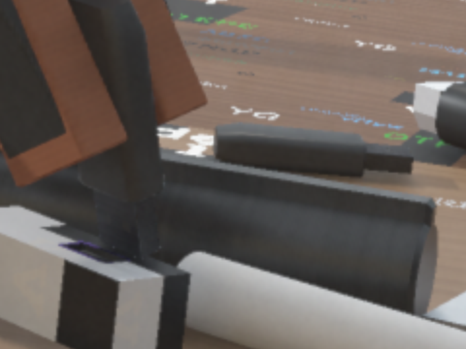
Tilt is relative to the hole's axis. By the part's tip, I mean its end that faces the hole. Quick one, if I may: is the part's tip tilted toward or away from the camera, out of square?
Away
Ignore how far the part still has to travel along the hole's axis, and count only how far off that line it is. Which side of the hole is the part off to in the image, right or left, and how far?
Right, 6 mm
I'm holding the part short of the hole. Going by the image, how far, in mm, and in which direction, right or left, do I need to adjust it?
6 mm, left
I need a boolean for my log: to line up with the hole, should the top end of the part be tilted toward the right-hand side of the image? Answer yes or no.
yes
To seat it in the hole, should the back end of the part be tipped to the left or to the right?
right
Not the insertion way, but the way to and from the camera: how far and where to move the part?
4 mm closer to the camera
